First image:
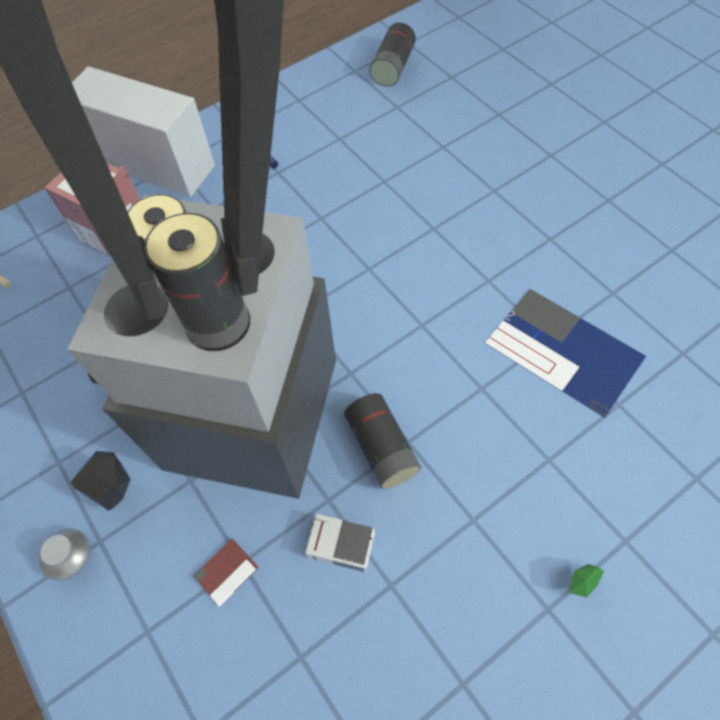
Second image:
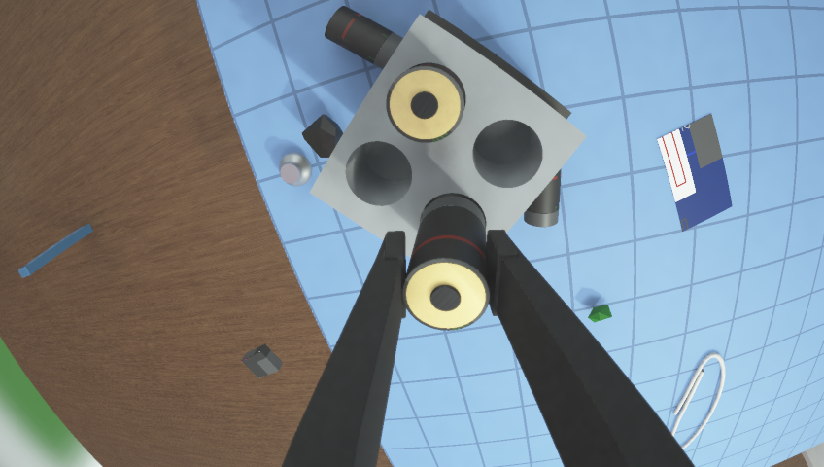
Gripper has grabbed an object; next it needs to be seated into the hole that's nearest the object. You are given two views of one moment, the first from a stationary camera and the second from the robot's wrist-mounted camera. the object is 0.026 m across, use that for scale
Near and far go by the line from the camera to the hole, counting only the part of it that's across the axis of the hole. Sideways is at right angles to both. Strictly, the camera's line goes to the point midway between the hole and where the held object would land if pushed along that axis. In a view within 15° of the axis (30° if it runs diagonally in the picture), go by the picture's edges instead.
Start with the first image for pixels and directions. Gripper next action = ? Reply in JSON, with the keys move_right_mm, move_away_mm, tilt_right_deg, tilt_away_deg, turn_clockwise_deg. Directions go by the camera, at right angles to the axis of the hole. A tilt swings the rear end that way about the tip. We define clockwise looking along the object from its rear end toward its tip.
{"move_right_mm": 0.0, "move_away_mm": 0.0, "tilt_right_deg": 0, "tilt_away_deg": 0, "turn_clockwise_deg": 0}
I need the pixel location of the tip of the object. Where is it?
(216, 320)
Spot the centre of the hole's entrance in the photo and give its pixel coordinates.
(217, 322)
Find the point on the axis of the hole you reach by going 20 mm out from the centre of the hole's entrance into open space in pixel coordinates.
(205, 295)
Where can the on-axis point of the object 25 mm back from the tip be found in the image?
(201, 284)
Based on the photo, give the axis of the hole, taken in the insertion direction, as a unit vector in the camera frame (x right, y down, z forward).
[0.04, 0.48, 0.88]
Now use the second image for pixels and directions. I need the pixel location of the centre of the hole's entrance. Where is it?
(453, 224)
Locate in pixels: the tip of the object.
(452, 225)
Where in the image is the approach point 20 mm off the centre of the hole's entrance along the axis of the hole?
(450, 247)
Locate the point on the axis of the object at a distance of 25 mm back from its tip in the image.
(449, 256)
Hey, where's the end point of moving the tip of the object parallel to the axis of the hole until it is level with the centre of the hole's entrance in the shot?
(453, 224)
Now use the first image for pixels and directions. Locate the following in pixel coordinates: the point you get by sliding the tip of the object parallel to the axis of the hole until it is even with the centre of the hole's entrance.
(217, 322)
